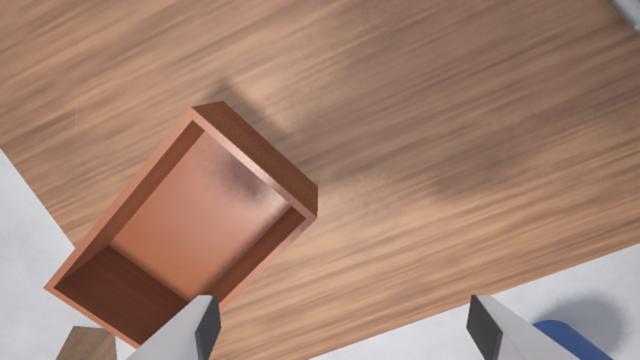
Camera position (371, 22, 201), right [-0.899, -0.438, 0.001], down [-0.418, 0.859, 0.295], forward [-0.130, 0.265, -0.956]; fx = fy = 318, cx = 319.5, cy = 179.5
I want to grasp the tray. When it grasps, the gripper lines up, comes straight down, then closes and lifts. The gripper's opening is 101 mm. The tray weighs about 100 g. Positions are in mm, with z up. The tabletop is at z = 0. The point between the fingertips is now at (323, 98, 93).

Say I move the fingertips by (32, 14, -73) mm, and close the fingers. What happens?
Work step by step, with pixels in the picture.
Open fingertips: (198, 228) and (359, 228)
Their height above the table: 19 mm
Way in: clear.
The fingers overlap it by 32 mm from their tips.
Width at the pads: 19 mm
Once gripped, the pads press on it head-on.
Weight: about 100 g
Center of mass: (197, 228), 53 mm horizontally from the middle of where it's gripped
The pads can hold that.
Answer: It's held firmly, and lifts cleanly.
